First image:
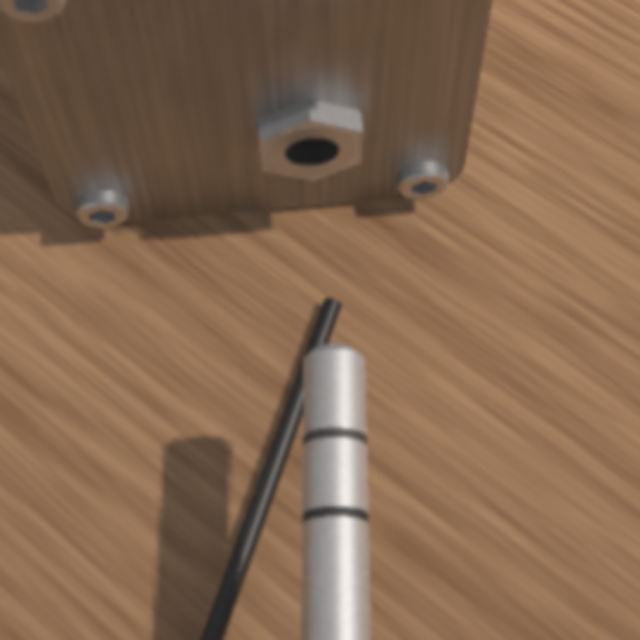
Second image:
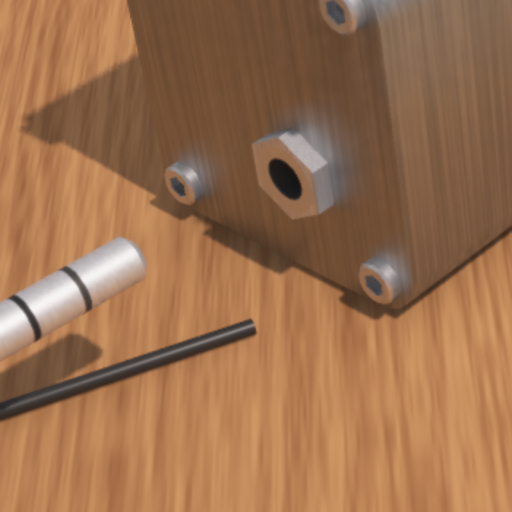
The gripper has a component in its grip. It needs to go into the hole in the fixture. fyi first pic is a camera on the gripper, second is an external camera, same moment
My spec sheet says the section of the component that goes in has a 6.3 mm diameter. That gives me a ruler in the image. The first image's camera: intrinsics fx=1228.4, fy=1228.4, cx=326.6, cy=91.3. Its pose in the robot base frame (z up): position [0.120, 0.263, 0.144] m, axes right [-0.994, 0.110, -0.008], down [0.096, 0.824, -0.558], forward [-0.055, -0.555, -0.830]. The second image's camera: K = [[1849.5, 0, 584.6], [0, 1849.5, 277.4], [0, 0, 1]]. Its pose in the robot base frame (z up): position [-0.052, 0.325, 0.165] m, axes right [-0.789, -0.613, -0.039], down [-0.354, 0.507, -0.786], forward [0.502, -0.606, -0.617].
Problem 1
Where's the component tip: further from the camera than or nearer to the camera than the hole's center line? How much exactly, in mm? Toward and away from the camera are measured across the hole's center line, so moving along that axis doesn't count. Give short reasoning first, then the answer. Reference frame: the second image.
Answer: The second image: tip at (135, 255), hole at (285, 179)
The first image: tip at (334, 351), hole at (312, 151)
Let g be the gap along the axis, d the offset away from the second image's camera, and s the offset downward in the second image
s ≈ -2.3 mm
In the second image it looks 21.4 mm out along the axis: 0.86 g + 0.52 d = 21.4
In the first image it looks 0.1 mm across the axis (right is positive): -0.78 d + 0.62 s = 0.1
Solving: g = 26.1 mm, d = -2.0 mm
Final answer: 2.0 mm nearer
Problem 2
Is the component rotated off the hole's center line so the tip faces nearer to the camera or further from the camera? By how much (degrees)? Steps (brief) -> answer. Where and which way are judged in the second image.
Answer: Tip at (135, 255)
10 mm back along its center line: (70, 292)
If it were straight, that would be at (74, 294)
The difference has a component of 2.6 px further from the camera
At about 3.32 px/mm, that's 2.6 / 3.32 = 0.8 mm
Its rear end leans asin(0.8 / 10) = 5° that way, so its tip points nearer to the camera
Final answer: 5° nearer
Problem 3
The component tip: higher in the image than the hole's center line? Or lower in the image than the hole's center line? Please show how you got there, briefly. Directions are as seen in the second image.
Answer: Tip at (135, 255), hole at (285, 179)
Gap along the axis ≈ 26.2 mm
Pushed straight in, it lands at (282, 161)
Its miss has a component of 16.8 px toward the top of the picture
Scale that way ≈ 7.31 px/mm
Offset = 16.8 / 7.31 = 2.3 mm
Final answer: higher
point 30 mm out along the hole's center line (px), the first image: (338, 397)
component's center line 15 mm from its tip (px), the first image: (335, 498)
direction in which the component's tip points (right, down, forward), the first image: [0.00, -0.84, 0.55]
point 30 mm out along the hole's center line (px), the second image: (117, 288)
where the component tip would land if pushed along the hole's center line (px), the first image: (311, 138)
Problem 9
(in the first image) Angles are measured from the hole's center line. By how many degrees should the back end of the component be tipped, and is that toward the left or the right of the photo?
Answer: 5°, toward the right.
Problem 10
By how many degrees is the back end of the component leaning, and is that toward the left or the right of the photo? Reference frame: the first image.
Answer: 5°, toward the left.
